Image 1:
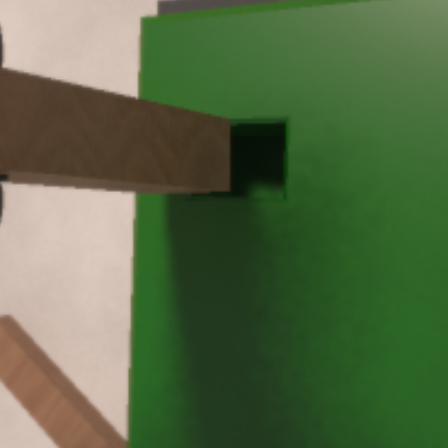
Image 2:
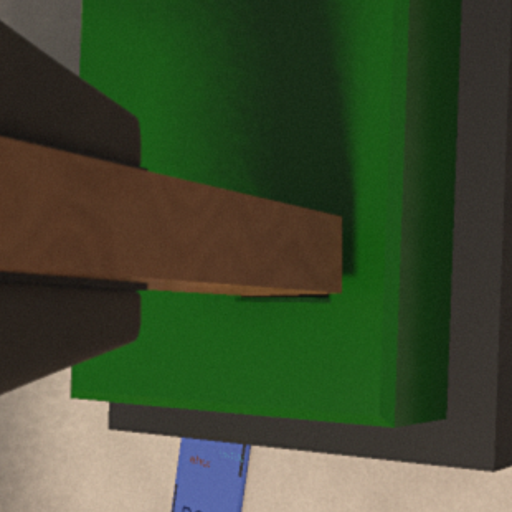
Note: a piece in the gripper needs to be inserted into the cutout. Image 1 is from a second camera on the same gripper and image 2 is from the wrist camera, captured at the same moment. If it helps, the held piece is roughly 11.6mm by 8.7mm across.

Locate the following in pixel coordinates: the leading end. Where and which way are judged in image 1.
(187, 157)
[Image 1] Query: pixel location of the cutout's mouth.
(235, 160)
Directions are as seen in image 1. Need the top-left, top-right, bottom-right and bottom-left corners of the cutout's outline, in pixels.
(191, 125), (284, 122), (281, 197), (188, 196)
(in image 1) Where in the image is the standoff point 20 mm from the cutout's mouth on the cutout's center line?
(164, 149)
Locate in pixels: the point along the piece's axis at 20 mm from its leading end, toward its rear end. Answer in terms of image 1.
(100, 145)
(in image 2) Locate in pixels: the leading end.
(295, 257)
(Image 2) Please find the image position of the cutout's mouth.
(282, 259)
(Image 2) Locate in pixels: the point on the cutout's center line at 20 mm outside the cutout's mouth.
(194, 248)
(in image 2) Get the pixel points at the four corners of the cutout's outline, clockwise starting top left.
(241, 224), (329, 220), (326, 297), (238, 296)
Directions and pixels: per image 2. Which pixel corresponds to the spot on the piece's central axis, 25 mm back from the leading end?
(188, 242)
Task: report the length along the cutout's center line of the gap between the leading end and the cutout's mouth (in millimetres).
4.7
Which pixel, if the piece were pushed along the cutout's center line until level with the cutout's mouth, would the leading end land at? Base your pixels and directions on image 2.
(314, 260)
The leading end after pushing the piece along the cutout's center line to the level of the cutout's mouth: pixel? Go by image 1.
(203, 159)
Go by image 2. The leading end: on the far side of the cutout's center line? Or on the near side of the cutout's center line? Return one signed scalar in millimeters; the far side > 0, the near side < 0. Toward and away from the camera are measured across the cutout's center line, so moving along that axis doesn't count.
-4.2
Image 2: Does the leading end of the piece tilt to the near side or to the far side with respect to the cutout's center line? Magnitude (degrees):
3 degrees to the far side
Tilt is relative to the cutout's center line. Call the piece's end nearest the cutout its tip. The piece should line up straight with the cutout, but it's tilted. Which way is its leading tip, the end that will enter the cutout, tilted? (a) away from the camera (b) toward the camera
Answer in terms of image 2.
a
